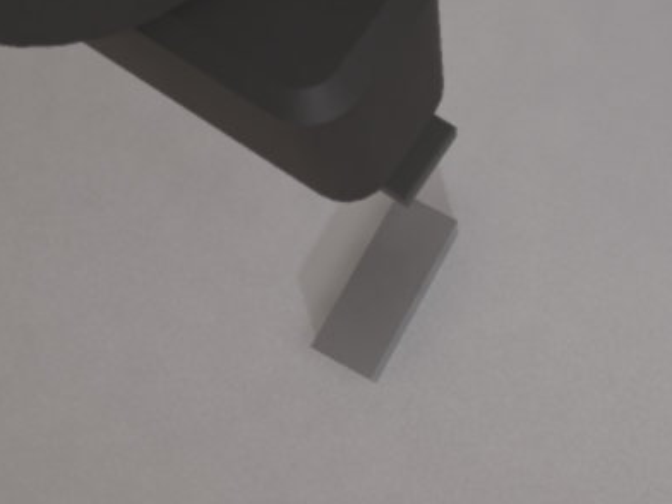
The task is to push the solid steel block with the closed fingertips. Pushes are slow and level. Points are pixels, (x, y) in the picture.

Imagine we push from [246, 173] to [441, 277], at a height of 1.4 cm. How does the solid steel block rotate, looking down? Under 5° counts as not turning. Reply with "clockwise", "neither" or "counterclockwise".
clockwise
